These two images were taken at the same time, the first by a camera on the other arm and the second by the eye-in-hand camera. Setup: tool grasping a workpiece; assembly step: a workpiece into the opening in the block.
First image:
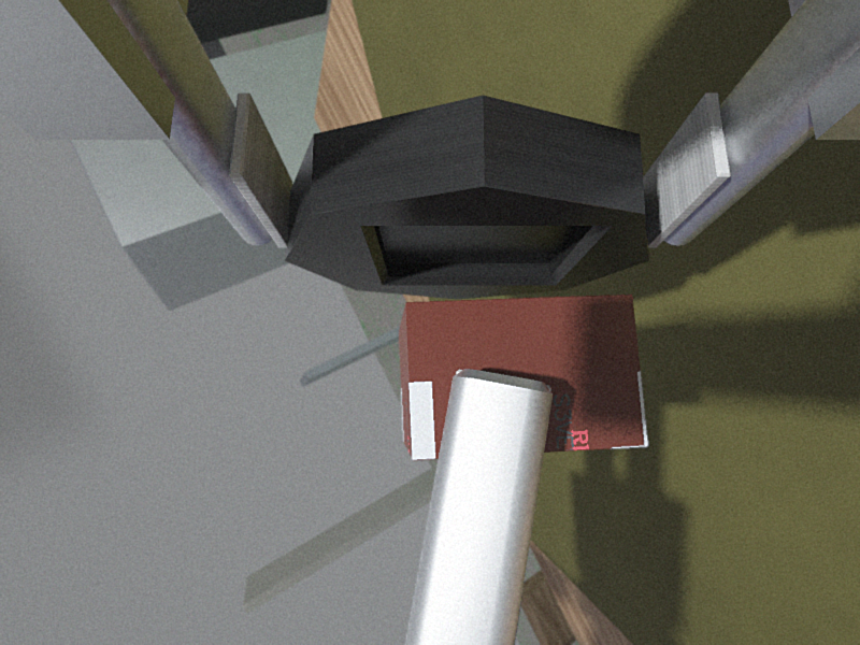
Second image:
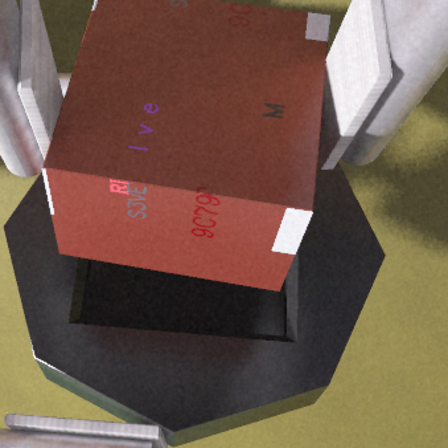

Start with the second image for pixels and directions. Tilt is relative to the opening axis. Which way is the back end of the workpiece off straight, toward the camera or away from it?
Away from the camera, by 3°.

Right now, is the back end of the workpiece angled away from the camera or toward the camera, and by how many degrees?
Away from the camera, 3 degrees

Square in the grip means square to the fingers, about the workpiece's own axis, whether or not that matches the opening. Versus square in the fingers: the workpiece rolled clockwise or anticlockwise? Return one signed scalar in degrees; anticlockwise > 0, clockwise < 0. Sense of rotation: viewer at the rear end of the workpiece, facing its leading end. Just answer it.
-12

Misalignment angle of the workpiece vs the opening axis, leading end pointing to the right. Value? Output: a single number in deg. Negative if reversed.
-2

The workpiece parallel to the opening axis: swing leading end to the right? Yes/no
Yes

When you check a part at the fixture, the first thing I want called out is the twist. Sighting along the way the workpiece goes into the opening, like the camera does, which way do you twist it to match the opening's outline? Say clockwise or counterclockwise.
counterclockwise

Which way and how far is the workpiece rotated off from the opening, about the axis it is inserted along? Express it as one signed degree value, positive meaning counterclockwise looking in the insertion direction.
-5°

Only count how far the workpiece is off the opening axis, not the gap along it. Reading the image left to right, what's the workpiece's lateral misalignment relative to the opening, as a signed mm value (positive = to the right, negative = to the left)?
-1.5 mm

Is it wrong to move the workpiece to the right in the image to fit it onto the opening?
No

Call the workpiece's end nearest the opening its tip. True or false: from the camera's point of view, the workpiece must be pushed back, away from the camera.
False

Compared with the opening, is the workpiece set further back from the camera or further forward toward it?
Further back
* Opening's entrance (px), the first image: (476, 261)
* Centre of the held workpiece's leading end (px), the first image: (497, 315)
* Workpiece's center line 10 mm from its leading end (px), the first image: (500, 358)
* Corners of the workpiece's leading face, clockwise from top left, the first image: (405, 301), (632, 294), (560, 324), (398, 331)
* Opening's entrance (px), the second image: (189, 231)
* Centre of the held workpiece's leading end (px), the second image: (185, 182)
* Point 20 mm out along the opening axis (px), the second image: (192, 184)
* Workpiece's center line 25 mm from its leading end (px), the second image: (193, 102)
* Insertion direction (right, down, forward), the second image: [0.05, 0.42, 0.90]
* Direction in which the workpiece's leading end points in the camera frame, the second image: [0.01, 0.47, 0.88]
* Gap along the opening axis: 13.5 mm
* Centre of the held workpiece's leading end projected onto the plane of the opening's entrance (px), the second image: (183, 213)
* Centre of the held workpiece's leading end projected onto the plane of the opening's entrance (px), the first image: (496, 259)
